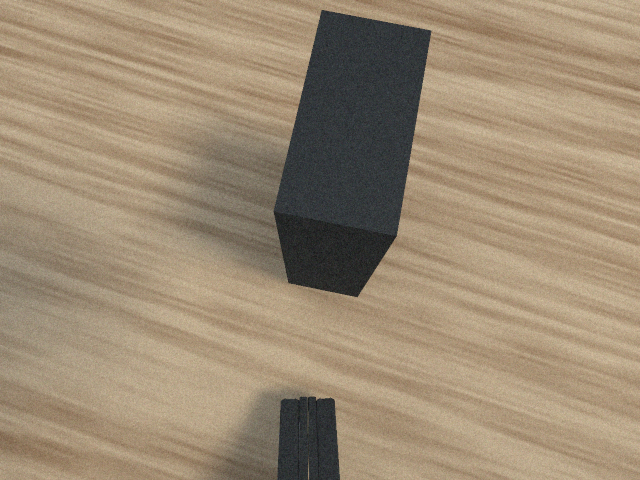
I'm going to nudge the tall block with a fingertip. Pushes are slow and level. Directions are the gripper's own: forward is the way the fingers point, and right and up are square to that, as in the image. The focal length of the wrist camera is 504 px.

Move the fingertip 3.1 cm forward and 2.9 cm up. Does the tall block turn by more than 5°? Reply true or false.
true

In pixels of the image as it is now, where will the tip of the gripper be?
(307, 251)

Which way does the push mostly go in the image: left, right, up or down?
up

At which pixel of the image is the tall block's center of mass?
(343, 185)
